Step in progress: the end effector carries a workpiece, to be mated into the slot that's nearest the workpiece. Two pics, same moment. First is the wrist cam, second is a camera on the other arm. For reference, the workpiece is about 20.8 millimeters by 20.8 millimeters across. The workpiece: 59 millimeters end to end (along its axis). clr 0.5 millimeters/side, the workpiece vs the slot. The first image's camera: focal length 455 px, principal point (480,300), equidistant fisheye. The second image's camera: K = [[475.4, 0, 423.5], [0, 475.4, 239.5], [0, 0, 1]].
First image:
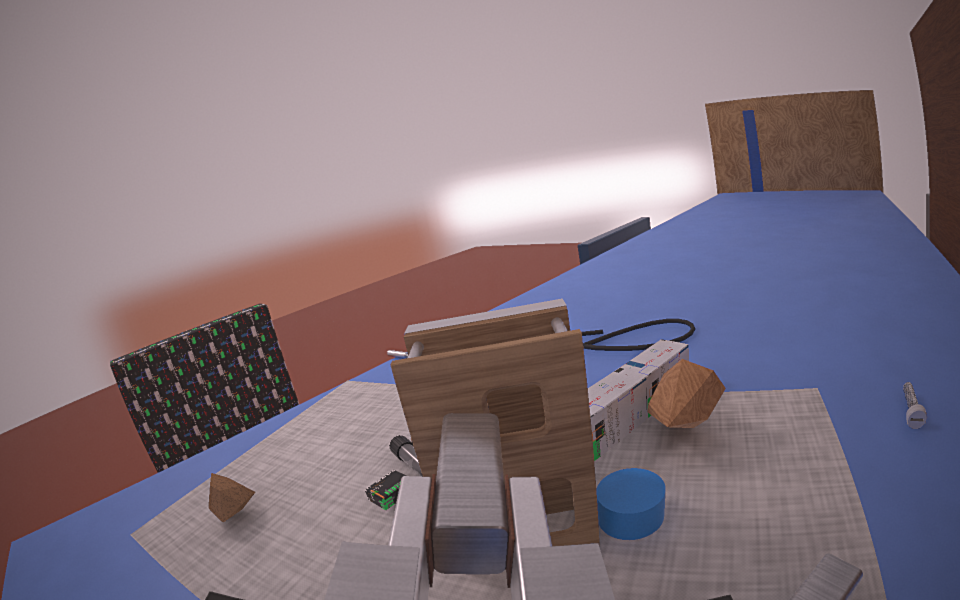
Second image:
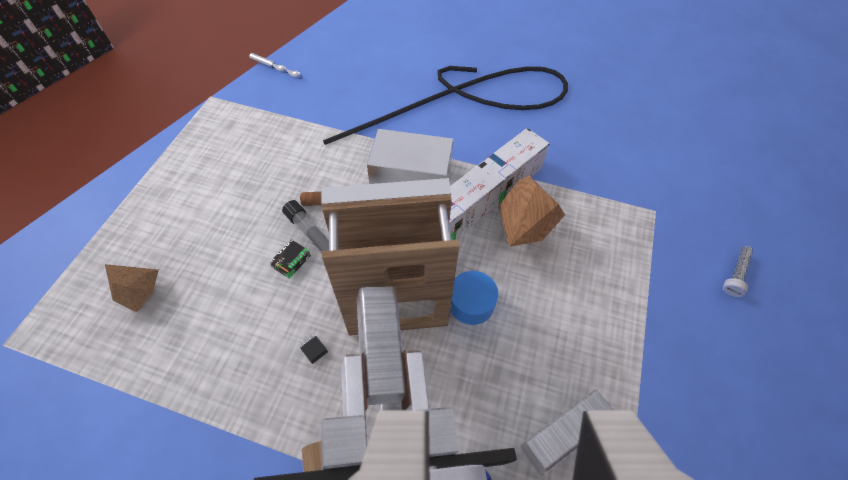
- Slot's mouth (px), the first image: (517,413)
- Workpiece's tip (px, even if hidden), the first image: (470,435)
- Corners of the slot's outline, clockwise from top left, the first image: (484,394), (540,385), (547,431), (494,440)
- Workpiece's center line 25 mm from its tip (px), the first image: (470,477)
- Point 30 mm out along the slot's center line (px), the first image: (522,457)
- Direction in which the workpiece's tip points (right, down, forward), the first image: [-0.01, -0.29, 0.96]
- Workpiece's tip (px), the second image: (375,294)
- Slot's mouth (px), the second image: (406,276)
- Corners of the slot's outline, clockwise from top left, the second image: (387,269), (425,265), (425,283), (389,286)
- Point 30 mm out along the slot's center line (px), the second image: (411,324)
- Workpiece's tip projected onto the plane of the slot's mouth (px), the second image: (375,280)
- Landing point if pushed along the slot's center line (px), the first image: (471,424)

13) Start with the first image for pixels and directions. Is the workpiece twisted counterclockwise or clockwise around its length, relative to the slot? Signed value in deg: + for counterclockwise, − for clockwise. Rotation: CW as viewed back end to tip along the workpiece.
-11

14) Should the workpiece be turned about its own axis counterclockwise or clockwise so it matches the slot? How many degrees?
11° counterclockwise

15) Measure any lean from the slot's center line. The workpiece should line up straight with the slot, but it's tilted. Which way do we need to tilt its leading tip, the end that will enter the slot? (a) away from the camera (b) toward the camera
a

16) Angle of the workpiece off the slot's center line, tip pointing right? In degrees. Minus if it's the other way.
-1

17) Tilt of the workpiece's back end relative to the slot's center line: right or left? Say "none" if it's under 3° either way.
none

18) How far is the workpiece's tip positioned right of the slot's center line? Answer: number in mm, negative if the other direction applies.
-18

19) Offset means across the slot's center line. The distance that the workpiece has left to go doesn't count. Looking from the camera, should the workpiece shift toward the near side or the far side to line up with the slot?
Near side

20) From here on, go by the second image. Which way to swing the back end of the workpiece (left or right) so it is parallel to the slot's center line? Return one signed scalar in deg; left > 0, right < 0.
1
